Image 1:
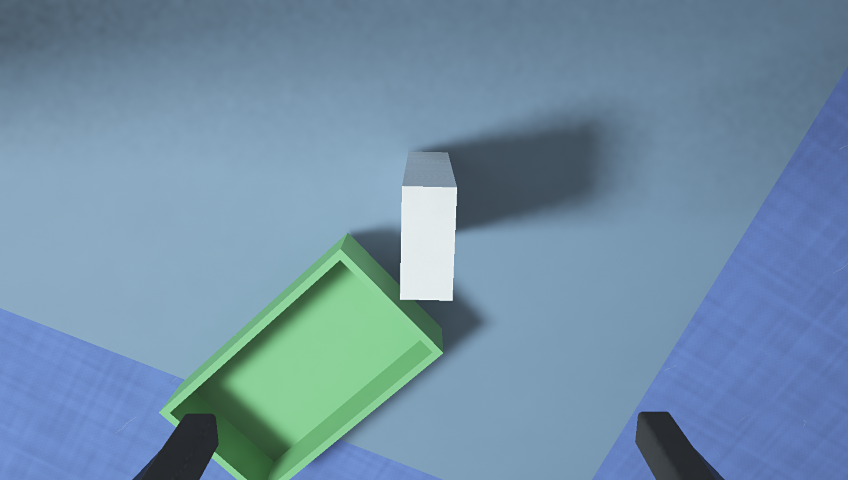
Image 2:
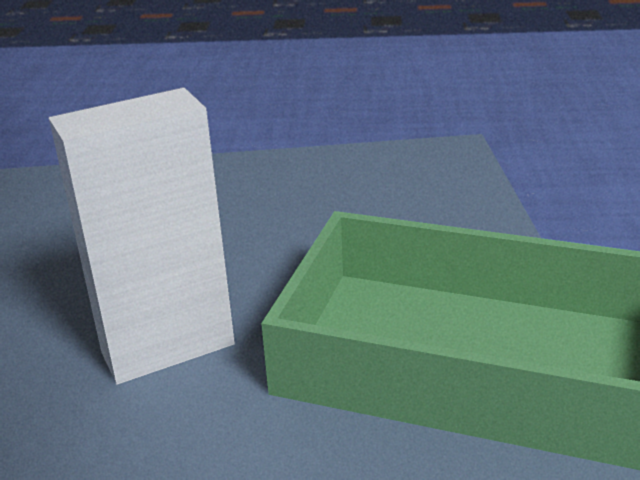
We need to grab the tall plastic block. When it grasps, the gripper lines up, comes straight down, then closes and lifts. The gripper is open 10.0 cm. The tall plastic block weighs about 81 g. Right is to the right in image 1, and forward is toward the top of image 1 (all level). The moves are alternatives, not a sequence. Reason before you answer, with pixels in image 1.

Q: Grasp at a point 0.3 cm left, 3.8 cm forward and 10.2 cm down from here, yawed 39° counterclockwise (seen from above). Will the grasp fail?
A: Open fingertips: (320, 266) and (522, 104)
Their height above the table: 9.2 cm
Way in: clear.
The fingers overlap it by 0.4 cm from their tips.
They meet a corner or a slope.
That's too steep for friction to hold.
Answer: Yes

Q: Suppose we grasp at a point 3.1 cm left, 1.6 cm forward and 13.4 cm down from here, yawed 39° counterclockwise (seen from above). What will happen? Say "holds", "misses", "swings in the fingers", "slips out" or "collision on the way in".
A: Open fingertips: (272, 290) and (443, 151)
Their height above the table: 5.9 cm
Way in: clear.
The fingers overlap it by 3.6 cm from their tips.
They meet a corner or a slope.
That's too steep for friction to hold.
Answer: slips out

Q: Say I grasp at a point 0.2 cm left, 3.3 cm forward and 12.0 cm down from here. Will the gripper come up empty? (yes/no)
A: Open fingertips: (299, 193) and (541, 192)
Their height above the table: 7.4 cm
Way in: clear.
The fingers overlap it by 2.2 cm from their tips.
Width at the pads: 2.0 cm
Once gripped, the pads press on it head-on.
Weight: about 81 g
Center of mass: (427, 215), 1.6 cm horizontally from the middle of where it's gripped
The pads can hold that.
Answer: no

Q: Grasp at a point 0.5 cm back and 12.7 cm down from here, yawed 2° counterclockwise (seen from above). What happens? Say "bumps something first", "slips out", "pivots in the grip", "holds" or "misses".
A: Open fingertips: (311, 276) and (538, 270)
Their height above the table: 6.7 cm
Way in: clear.
The fingers overlap it by 2.8 cm from their tips.
Width at the pads: 2.0 cm
Once gripped, the pads press on it head-on.
Weight: about 81 g
Center of mass: (427, 215), 2.2 cm horizontally from the middle of where it's gripped
The pads can hold that.
Answer: holds
